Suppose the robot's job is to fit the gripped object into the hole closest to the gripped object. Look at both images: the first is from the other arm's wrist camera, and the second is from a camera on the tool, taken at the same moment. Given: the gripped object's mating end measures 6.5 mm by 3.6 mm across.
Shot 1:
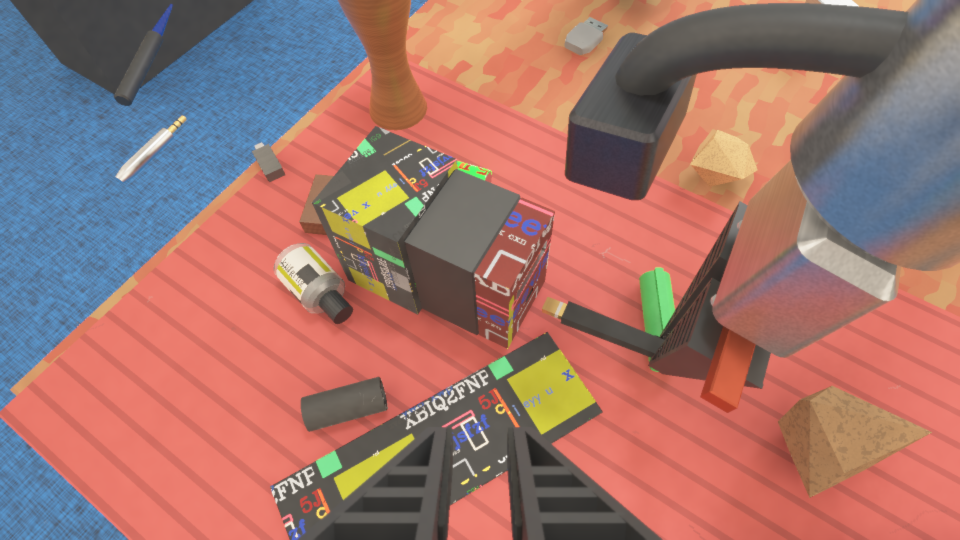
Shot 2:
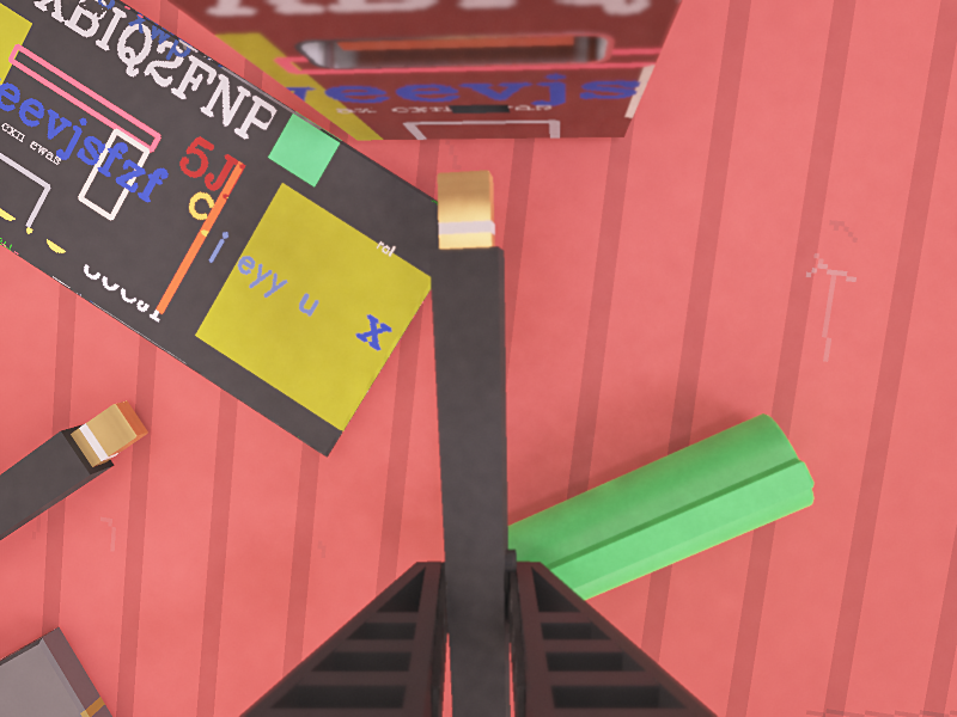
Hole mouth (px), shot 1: (529, 295)
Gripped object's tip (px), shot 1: (544, 304)
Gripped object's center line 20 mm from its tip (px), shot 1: (587, 321)
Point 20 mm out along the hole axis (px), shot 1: (570, 313)
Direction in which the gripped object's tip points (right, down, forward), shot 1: [-0.90, -0.35, 0.27]
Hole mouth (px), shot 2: (479, 109)
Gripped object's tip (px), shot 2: (465, 174)
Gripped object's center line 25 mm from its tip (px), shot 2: (471, 373)
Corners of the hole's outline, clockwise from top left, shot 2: (448, 105), (508, 104), (510, 112), (453, 113)
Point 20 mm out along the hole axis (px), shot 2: (478, 270)
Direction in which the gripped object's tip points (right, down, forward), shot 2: [-0.03, -1.00, -0.05]
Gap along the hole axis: 8.2 mm
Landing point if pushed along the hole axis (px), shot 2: (465, 107)
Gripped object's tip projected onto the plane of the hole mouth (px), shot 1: (527, 296)
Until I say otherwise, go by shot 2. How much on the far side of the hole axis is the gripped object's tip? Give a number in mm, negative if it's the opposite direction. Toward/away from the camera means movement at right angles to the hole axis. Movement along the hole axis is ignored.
-1.0
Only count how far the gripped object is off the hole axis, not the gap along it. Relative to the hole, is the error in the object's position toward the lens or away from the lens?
Toward the lens
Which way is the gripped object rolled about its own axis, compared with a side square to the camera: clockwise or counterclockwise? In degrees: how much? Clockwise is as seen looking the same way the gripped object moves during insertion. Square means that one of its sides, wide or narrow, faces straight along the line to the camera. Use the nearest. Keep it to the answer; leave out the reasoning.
9 degrees counterclockwise
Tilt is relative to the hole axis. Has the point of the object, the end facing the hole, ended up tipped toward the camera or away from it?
Away from it
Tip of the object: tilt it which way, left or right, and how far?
2° to the right
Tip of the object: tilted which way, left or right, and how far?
2° to the left
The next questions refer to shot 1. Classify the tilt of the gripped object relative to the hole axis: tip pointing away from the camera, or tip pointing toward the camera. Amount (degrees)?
1 degree away
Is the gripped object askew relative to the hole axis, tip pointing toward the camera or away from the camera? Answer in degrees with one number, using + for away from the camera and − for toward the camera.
+1
